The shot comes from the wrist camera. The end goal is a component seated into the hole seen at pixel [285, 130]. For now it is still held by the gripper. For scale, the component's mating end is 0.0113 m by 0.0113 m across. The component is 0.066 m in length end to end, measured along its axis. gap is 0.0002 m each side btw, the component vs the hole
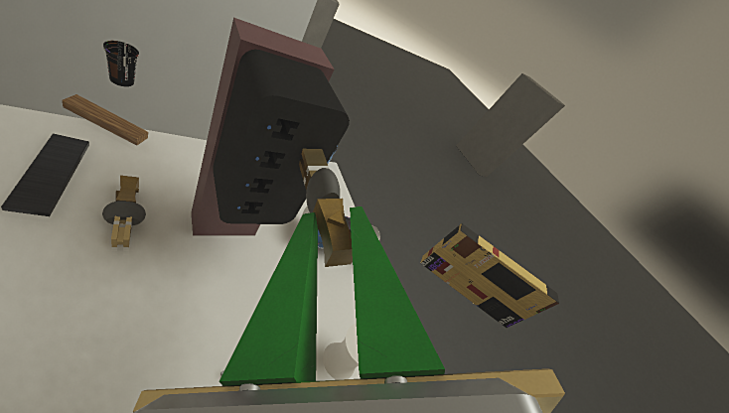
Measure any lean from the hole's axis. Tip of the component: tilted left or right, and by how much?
Right by 3.4°
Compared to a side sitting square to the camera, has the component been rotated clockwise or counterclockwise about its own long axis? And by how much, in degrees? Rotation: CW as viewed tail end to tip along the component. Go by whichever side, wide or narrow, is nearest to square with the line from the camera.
25.4° clockwise
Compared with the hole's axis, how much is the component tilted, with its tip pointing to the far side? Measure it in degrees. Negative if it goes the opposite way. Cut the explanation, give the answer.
1.1
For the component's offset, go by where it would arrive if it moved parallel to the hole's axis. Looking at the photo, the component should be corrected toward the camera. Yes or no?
Yes
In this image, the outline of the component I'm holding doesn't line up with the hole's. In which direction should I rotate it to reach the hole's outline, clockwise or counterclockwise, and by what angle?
Clockwise, 11.5°.
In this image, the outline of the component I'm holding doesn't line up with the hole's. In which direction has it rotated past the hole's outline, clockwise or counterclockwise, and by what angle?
Counterclockwise, 11.5°.
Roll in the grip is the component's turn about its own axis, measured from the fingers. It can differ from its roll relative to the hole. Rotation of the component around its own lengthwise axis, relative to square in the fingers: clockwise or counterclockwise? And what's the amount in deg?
25.3° clockwise
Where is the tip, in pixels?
(310, 156)
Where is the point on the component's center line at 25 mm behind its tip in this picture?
(320, 189)
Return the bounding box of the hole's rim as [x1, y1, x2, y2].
[271, 118, 298, 140]
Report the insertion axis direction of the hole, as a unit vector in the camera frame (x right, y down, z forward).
[-0.30, -0.78, 0.55]
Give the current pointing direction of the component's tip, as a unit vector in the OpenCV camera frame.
[-0.24, -0.79, 0.57]
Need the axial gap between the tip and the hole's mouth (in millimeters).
2.4
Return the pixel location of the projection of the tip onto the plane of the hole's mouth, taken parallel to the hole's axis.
(308, 153)
